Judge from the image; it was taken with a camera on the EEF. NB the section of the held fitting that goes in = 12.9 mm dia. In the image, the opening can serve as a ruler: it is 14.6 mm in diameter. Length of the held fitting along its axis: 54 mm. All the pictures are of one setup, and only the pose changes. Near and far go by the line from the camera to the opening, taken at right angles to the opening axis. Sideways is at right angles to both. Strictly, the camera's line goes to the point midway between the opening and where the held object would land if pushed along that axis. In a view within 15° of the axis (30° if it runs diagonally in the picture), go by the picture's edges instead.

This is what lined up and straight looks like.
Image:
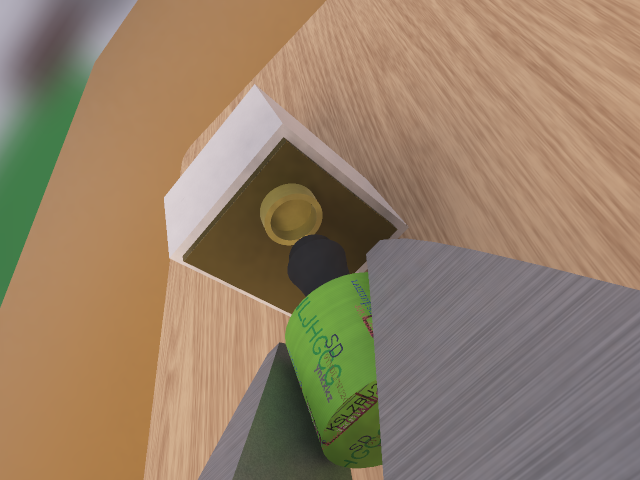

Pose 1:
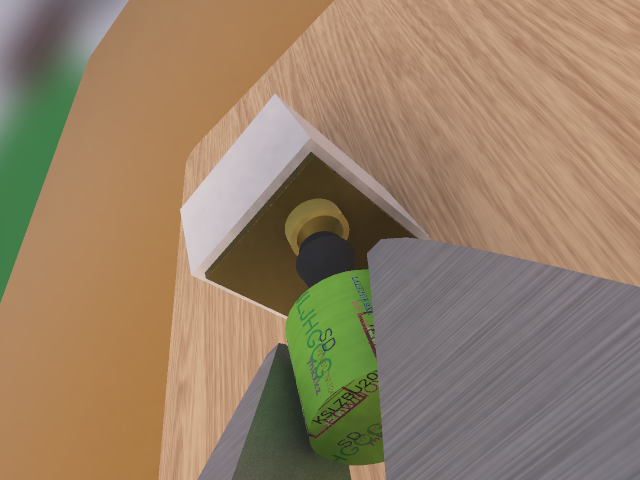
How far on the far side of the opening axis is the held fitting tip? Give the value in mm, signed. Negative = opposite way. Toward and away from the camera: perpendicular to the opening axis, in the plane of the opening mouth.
-3

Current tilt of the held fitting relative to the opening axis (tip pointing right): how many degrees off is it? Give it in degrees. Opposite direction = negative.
5

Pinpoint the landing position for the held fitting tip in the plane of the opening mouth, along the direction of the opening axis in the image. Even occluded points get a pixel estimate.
(310, 231)

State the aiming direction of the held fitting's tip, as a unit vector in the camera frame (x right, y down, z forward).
[-0.22, -0.56, 0.80]

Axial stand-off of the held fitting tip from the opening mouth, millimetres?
9 mm

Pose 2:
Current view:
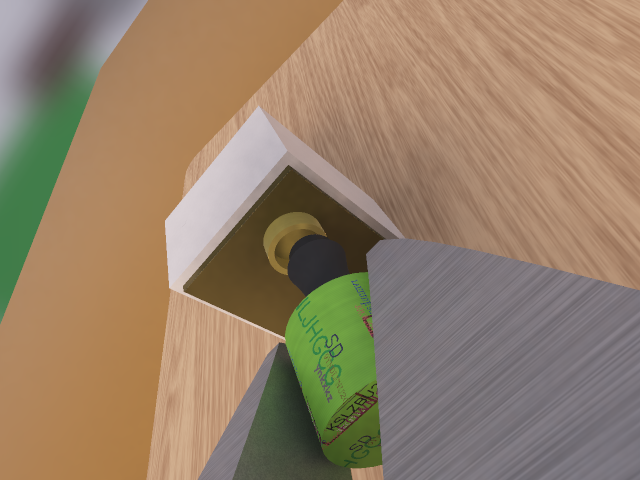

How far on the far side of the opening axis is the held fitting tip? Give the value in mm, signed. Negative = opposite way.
-3

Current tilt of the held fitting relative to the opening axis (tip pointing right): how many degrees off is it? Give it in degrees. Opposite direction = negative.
0

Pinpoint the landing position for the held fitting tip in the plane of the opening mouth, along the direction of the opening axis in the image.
(303, 238)

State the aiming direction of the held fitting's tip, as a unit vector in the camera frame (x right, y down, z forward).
[-0.31, -0.55, 0.77]

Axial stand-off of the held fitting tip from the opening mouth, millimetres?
8 mm

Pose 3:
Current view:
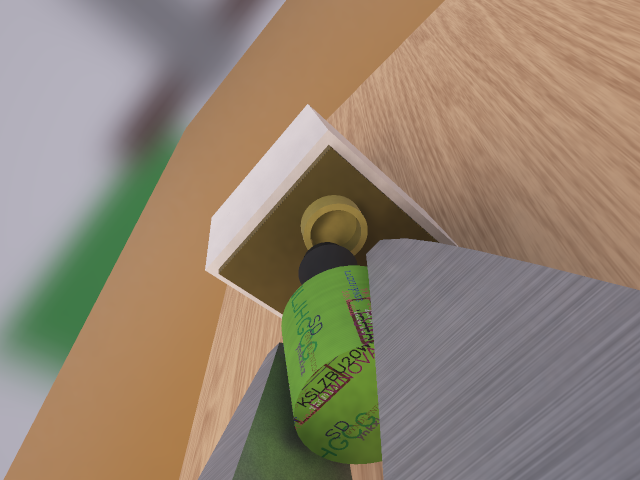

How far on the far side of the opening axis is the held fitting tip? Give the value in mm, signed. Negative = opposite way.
5

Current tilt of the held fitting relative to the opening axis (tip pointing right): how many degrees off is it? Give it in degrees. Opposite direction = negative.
0

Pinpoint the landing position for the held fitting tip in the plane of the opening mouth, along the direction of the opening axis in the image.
(323, 257)

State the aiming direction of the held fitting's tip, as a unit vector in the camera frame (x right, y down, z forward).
[-0.16, -0.45, 0.88]

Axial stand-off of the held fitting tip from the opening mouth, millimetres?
3 mm

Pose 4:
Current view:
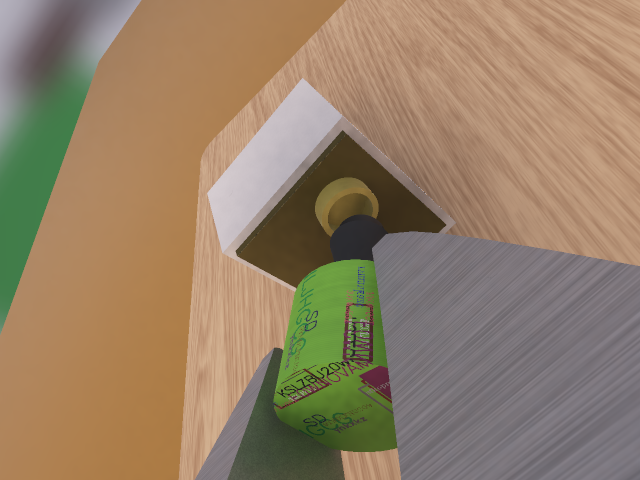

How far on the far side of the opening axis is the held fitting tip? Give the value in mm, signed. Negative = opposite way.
-4

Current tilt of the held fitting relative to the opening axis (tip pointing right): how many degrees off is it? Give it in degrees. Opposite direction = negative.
22

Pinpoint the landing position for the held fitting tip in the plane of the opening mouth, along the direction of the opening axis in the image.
(343, 208)

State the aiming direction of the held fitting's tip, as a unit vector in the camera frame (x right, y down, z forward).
[0.10, -0.62, 0.77]

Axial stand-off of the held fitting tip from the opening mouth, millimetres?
14 mm

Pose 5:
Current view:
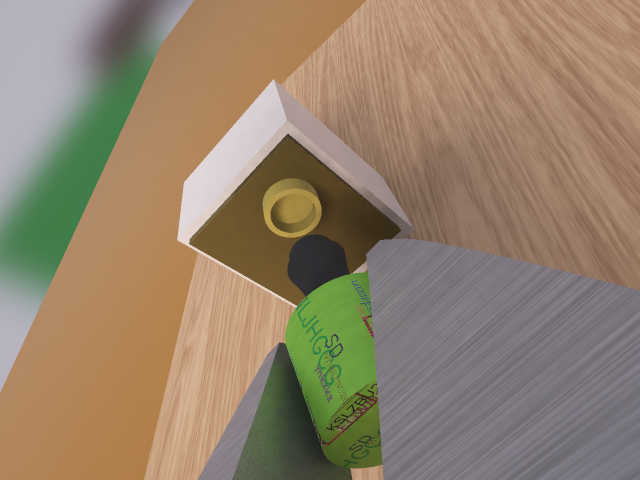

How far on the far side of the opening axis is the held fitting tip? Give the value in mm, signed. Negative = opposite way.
-1

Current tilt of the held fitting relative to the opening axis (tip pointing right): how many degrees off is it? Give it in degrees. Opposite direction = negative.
-8

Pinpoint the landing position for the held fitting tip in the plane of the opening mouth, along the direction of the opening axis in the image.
(298, 208)

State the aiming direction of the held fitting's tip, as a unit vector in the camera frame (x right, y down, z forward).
[-0.31, -0.55, 0.77]

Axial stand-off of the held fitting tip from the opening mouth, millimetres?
23 mm
